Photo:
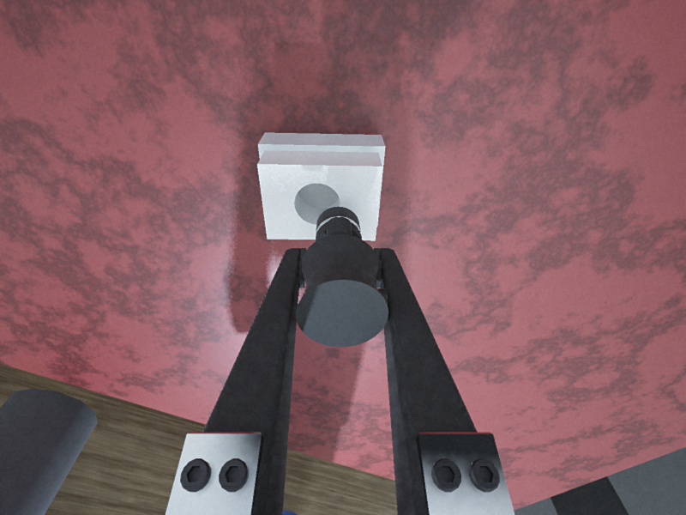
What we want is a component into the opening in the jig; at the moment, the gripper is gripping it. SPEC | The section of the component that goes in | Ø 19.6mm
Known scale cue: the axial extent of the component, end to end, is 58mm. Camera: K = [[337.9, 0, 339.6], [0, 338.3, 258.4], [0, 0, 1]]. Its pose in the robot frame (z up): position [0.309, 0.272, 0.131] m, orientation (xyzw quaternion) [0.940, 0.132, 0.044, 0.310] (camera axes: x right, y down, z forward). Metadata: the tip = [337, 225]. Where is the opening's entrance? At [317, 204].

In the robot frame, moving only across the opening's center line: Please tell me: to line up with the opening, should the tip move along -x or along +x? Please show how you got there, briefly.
Move right ≈ -9.8 mm, along [0.98, 0.20, 0.00]
Move farther from the camera ≈ -8.4 mm, along [0.20, -0.98, 0.00]
x: -9.8 × 0.98 + -8.4 × 0.2 = -11.3 mm
Final answer: -x
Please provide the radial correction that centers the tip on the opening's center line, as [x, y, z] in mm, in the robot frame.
[-11.3, 6.3, 0.0]
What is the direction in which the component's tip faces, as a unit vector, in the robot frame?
[-0.02, -0.04, -1.00]
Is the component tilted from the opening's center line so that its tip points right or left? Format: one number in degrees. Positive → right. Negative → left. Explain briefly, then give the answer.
Tip at [337, 225]
50 mm back along its center line: [341, 298]
If it were straight, that would be at [337, 301]
The difference has a component of 3.8 px right
At about 2.98 px/mm, that's 3.8 / 2.98 = 1.3 mm
Its tail end leans asin(1.3 / 50) = 1° that way, so its tip points left
Final answer: -1
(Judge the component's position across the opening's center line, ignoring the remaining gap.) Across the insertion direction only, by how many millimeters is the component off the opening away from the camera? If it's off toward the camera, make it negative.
+8.4 mm
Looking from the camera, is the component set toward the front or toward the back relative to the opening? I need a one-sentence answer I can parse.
It is set toward the back.
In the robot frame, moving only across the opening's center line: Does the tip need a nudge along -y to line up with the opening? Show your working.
Move right ≈ -9.8 mm, along [0.98, 0.20, 0.00]
Move farther from the camera ≈ -8.4 mm, along [0.20, -0.98, 0.00]
y: -9.8 × 0.2 + -8.4 × -0.98 = 6.3 mm
Final answer: no
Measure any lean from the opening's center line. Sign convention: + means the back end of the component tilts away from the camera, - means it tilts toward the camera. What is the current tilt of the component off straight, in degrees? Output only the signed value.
-2
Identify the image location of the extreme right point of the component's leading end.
[358, 226]
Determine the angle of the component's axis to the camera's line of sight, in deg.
29
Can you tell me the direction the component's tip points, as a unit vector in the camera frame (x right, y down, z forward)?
[-0.03, -0.57, 0.82]
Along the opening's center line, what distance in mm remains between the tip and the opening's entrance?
2.4 mm
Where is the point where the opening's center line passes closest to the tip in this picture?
[317, 207]
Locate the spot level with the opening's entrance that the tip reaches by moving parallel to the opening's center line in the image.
[338, 222]
